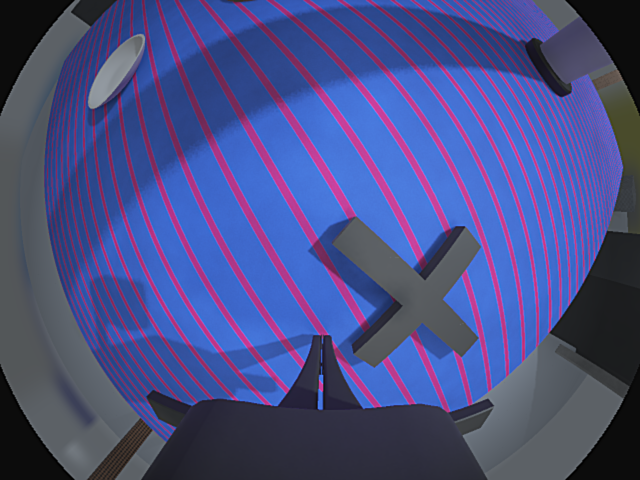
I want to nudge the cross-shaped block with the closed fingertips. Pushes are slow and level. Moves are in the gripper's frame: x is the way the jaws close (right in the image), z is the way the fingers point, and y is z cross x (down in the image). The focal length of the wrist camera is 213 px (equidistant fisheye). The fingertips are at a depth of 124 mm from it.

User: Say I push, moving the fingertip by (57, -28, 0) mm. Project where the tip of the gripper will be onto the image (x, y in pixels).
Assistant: (415, 295)

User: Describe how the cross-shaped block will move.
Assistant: It slides along with almost no turn.

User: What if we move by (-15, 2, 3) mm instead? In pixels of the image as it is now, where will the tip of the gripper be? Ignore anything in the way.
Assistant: (299, 337)

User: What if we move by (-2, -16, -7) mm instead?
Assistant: (318, 319)
